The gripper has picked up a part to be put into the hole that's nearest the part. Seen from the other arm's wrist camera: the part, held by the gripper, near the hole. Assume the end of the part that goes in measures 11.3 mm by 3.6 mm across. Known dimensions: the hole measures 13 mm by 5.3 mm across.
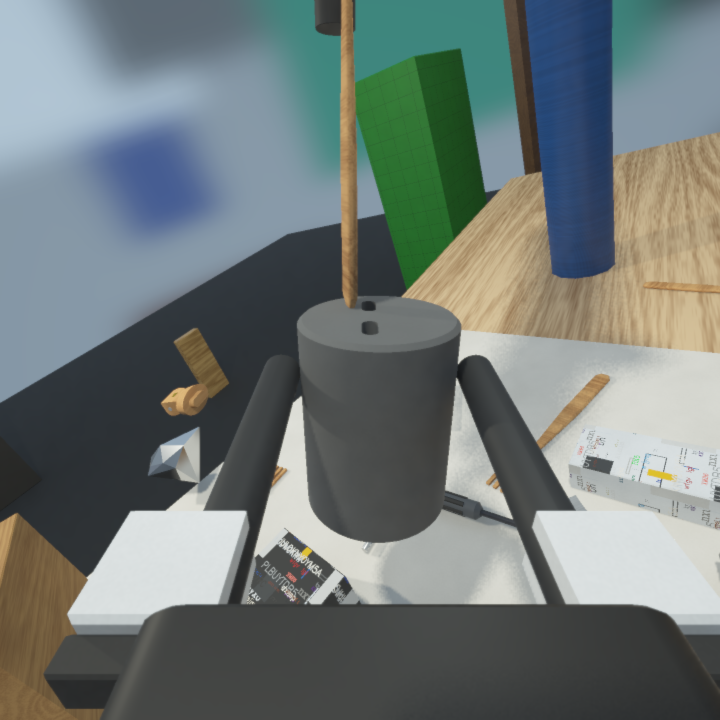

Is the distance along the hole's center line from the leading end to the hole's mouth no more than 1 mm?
Yes

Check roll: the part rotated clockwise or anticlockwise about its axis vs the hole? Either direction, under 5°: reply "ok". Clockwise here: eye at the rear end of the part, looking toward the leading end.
Anticlockwise
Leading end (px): (350, 305)
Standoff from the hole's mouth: 0.1 mm
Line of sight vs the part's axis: 73°
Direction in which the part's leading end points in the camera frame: [0.00, 0.92, 0.39]

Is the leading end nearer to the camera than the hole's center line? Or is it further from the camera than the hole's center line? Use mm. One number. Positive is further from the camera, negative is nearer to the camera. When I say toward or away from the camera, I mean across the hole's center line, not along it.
-0.4

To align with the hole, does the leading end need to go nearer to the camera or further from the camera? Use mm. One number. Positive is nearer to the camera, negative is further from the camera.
-0.4

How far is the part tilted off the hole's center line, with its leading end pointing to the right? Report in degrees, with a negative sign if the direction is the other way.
0
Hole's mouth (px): (368, 305)
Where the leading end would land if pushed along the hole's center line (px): (350, 306)
